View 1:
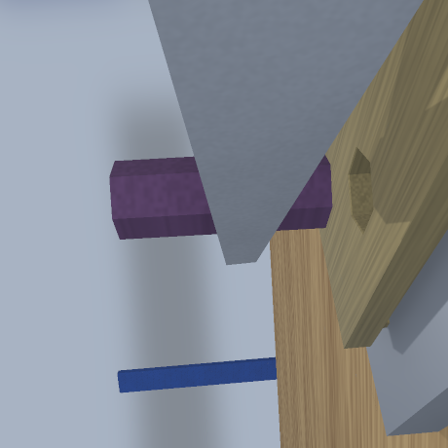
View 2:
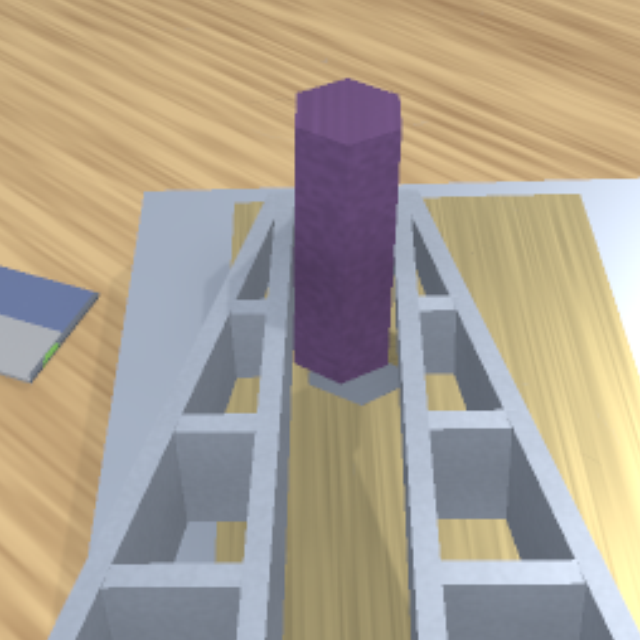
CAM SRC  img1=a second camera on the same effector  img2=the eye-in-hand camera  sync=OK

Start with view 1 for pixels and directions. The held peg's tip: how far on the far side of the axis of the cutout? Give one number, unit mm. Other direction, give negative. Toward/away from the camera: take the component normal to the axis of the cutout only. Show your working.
View 1: tip at (324, 188), cutout at (359, 190)
View 2: tip at (340, 344), cutout at (359, 359)
Let g be the gap along the axis, d the offset away from view 1's camera, and s the offset downward in view 1
s ≈ -0.9 mm
In view 1 it looks 6.2 mm out along the axis: 0.96 g + 0.28 d = 6.2
In view 2 it looks -2.4 mm across the axis (right is positive): 0.54 d - 0.84 s = -2.4
Solving: g = 8.2 mm, d = -5.8 mm
Answer: -5.8

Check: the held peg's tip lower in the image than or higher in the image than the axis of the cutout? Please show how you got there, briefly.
Tip at (324, 188), cutout at (359, 190)
Gap along the axis ≈ 8.2 mm
Pushed straight in, it lands at (369, 185)
Its miss has a component of 4.9 px up in the image
Scale that way ≈ 5.44 px/mm
Offset = 4.9 / 5.44 = 0.9 mm
Answer: Higher

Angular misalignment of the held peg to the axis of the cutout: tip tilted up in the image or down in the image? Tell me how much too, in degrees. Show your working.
Tip at (324, 188)
30 mm back along its center line: (157, 198)
If it were straight, that would be at (157, 202)
The difference has a component of 4.0 px up in the image
At about 5.63 px/mm, that's 4.0 / 5.63 = 0.7 mm
Its rear end leans asin(0.7 / 30) = 1° that way, so its tip points down in the image
Answer: 1 degree down

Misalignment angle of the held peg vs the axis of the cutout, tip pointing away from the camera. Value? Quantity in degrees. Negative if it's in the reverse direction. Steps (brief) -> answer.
If it were straight, the held peg would be seen about 77° from end-on
It's seen about 78° from end-on
Its rear end leans 78 - 77 = 1° away from the camera, so its tip points towards the camera
Answer: -1

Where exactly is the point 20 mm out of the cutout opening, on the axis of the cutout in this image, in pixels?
(255, 199)

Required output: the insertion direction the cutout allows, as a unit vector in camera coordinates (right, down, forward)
[1.00, -0.08, 0.02]

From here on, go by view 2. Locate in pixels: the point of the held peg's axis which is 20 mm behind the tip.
(344, 226)

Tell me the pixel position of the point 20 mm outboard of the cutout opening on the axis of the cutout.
(359, 249)

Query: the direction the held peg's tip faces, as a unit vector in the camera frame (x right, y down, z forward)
[-0.01, 0.84, 0.54]

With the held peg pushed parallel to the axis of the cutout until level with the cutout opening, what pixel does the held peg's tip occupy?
(341, 388)

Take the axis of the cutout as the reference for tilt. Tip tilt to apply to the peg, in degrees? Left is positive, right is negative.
-2°

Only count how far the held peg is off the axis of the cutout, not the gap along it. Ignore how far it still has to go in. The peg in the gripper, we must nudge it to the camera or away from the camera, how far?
Away from the camera, 5.4 mm.

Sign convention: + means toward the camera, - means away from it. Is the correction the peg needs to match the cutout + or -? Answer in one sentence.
The correction is -.
